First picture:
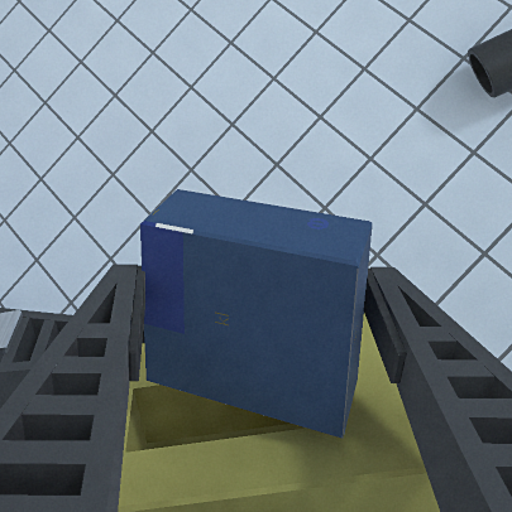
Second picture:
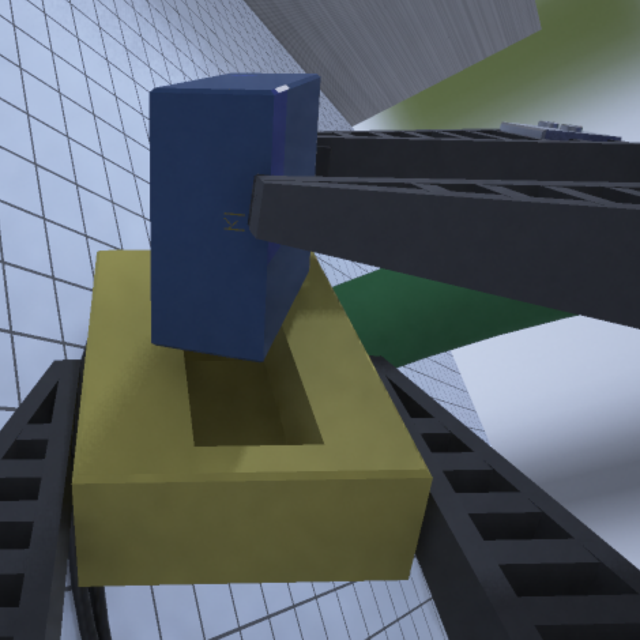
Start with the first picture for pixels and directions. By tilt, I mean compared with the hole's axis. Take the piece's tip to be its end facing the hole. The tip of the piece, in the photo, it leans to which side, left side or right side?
left
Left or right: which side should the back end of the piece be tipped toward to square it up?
Left
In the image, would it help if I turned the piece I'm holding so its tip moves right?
Yes
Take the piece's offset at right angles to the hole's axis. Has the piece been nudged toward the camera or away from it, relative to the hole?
Toward it
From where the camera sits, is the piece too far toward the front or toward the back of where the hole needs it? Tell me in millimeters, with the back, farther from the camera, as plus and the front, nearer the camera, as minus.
-1.3 mm
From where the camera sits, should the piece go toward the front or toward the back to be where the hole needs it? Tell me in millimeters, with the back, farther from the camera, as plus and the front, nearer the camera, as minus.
+1.3 mm
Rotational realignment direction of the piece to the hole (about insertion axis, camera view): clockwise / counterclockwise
counterclockwise
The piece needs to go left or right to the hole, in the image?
Left
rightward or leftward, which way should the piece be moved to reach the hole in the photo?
leftward
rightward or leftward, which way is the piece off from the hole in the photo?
rightward
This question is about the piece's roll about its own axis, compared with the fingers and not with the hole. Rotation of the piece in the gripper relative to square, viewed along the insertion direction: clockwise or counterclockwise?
Clockwise
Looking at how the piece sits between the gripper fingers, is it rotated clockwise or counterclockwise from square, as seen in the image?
Clockwise
